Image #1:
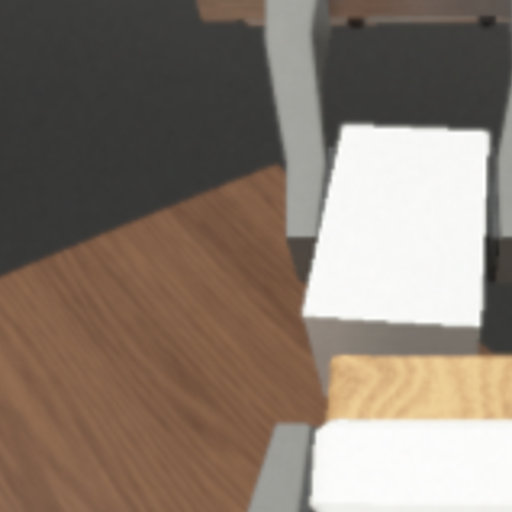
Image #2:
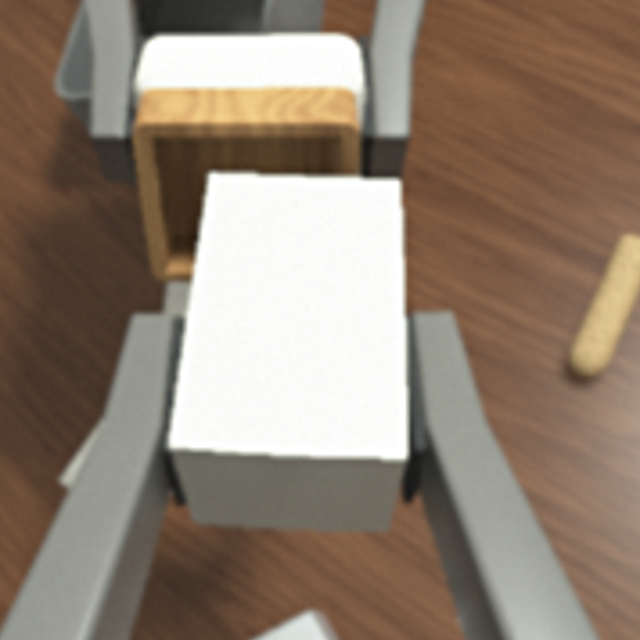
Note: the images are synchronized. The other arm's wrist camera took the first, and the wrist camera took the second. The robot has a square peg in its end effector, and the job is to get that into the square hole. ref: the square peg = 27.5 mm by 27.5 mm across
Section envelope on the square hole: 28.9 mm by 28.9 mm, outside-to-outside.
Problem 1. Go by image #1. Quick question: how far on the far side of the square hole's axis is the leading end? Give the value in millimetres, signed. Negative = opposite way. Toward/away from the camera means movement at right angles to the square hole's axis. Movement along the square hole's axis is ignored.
0.8
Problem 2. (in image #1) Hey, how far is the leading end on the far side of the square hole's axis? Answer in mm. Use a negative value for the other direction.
0.8
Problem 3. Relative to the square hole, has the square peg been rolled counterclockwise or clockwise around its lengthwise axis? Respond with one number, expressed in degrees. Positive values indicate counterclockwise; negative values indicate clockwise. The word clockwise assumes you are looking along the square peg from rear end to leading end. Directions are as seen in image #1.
0
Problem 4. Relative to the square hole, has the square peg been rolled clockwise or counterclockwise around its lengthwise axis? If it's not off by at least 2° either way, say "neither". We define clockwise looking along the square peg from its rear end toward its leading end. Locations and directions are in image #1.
neither
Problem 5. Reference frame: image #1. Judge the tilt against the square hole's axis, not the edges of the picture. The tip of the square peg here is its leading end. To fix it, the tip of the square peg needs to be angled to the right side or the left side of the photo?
It needs to be angled to the right side.
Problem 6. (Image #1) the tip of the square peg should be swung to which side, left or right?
right
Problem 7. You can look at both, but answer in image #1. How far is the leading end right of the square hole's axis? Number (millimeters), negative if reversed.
-8.9
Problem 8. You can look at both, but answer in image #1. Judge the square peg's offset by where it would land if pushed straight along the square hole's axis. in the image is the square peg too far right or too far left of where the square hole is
too far left
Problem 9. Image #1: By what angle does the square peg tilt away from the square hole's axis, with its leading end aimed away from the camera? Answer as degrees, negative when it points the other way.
-8
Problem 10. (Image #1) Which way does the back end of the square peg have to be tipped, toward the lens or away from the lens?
Toward the lens
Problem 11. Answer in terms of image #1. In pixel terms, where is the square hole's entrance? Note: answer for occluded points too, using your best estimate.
[447, 395]
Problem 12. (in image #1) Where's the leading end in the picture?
[394, 364]
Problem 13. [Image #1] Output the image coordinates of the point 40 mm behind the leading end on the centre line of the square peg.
[415, 190]
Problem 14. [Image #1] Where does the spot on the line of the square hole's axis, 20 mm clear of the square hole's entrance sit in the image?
[447, 289]
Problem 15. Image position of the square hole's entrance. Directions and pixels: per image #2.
[249, 209]
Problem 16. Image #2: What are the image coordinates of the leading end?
[304, 236]
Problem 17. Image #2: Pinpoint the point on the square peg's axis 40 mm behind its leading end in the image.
[290, 472]
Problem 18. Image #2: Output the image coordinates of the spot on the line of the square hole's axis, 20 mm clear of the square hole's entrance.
[244, 301]
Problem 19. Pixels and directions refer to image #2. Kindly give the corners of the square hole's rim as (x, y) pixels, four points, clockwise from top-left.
[151, 138], [341, 137], [336, 270], [168, 270]
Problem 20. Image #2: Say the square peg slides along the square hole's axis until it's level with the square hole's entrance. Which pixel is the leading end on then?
[304, 211]
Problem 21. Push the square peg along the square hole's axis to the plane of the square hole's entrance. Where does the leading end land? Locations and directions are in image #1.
[393, 396]
